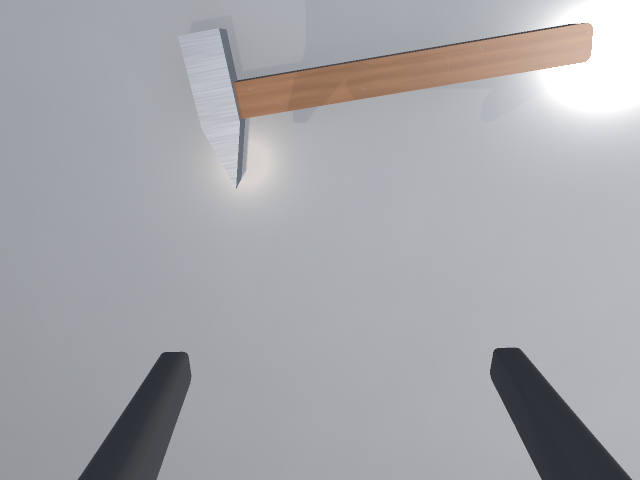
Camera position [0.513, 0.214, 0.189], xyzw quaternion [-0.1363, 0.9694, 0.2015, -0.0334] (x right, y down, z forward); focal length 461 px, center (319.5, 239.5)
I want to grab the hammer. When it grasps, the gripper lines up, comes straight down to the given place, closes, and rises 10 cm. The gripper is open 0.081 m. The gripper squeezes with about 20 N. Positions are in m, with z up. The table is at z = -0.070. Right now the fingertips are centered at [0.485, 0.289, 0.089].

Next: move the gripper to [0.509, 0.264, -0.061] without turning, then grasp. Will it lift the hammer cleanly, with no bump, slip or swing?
No.

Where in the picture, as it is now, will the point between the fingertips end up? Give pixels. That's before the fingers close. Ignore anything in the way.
[297, 138]

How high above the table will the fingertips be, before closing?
0.009 m

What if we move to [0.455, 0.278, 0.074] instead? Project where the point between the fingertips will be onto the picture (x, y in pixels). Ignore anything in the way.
[445, 324]

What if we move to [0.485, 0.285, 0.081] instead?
[343, 336]

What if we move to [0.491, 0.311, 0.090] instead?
[297, 422]

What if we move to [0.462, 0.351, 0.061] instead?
[346, 455]
